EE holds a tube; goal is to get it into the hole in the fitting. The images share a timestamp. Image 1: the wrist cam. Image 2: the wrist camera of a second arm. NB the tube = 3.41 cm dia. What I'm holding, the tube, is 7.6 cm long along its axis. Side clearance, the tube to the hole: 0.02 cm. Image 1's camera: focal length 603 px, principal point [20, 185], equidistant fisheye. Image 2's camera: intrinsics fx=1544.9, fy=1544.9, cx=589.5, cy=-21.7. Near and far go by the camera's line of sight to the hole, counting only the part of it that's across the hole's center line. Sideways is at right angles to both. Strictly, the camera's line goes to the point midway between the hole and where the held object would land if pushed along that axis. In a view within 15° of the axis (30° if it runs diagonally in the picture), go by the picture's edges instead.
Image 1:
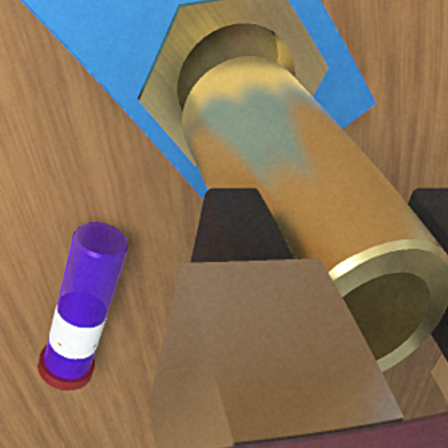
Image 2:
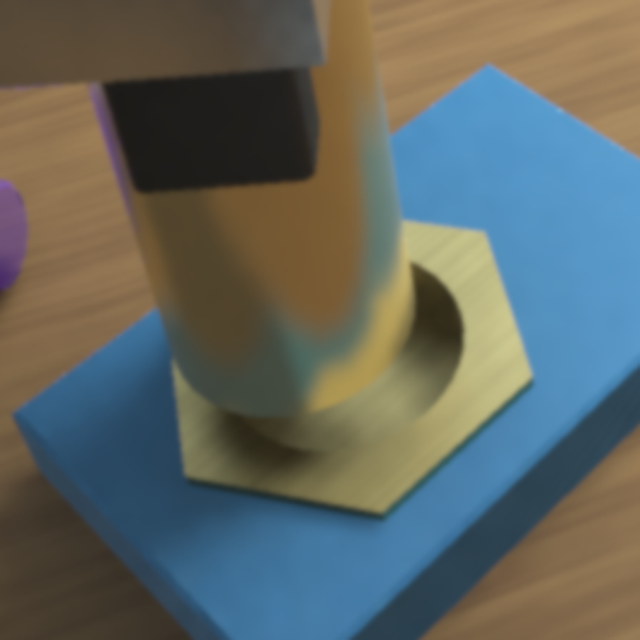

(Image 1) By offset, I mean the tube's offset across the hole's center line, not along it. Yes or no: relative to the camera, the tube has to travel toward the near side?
Yes

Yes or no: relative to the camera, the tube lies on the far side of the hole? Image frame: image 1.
Yes

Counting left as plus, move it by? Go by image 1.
-4 mm

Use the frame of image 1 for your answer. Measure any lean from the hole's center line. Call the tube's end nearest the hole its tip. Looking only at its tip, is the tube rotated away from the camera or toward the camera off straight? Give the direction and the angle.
Away from the camera, 2°

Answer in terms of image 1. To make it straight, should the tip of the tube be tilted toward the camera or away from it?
The tip should be tilted 2° toward the camera.

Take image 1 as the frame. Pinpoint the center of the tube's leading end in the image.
[243, 116]

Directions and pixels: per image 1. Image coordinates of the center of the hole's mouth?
[238, 83]

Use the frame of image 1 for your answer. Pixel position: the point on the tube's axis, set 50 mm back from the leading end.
[318, 230]

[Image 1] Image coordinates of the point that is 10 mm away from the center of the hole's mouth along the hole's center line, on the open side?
[250, 99]

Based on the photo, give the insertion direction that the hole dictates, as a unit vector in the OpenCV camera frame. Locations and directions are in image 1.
[-0.02, -0.57, 0.82]

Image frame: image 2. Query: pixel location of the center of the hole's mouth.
[345, 345]

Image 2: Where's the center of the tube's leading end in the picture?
[293, 314]

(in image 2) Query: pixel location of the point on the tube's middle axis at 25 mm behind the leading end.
[264, 190]

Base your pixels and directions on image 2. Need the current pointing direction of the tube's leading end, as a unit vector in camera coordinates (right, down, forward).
[0.03, 0.78, 0.62]

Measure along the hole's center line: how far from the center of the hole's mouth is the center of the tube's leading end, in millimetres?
8 mm

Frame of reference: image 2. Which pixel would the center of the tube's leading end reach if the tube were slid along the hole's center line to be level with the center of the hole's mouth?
[303, 349]

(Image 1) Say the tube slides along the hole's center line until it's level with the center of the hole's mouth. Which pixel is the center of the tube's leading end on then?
[234, 102]
